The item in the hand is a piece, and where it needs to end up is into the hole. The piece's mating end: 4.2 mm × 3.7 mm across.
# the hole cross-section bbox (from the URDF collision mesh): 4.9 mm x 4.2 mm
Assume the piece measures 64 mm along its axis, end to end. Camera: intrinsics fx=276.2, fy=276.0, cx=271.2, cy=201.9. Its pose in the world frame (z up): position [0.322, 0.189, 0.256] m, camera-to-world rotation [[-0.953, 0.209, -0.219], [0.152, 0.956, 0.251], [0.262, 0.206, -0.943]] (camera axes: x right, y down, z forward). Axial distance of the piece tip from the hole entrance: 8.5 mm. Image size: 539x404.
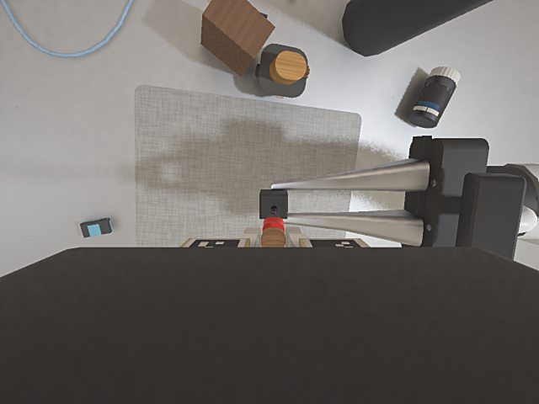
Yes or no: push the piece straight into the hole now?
No. Tilt the piece's rear end 4° up in the image, pivoting on its tip. Then push it straight in.
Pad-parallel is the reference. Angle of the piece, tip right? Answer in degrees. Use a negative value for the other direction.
1
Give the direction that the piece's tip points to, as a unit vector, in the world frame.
[-0.28, 0.01, -0.96]
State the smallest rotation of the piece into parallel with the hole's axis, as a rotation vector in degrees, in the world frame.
[3, -1, -1]
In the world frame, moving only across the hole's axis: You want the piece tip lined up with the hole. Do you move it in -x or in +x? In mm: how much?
0 mm
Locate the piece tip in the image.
(273,210)
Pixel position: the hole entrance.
(273,208)
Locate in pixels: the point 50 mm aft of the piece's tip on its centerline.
(273,236)
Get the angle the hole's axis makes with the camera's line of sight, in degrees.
12°
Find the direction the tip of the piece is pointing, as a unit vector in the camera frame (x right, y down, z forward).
[0.02, -0.25, 0.97]
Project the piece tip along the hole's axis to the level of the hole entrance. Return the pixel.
(273,208)
